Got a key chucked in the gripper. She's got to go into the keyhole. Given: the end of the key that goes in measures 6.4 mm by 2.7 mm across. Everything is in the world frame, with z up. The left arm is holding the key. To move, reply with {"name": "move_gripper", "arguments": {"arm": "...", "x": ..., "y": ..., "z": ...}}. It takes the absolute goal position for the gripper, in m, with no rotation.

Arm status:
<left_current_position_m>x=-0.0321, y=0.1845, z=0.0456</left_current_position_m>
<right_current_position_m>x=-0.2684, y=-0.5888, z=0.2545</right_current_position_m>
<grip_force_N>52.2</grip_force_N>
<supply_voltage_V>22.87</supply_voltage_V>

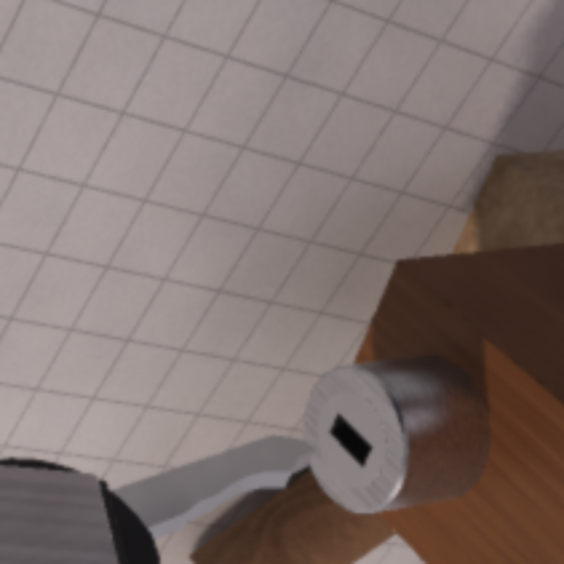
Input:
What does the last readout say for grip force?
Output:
52.2 N
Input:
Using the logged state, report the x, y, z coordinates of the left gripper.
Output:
x=-0.0321, y=0.1845, z=0.0456
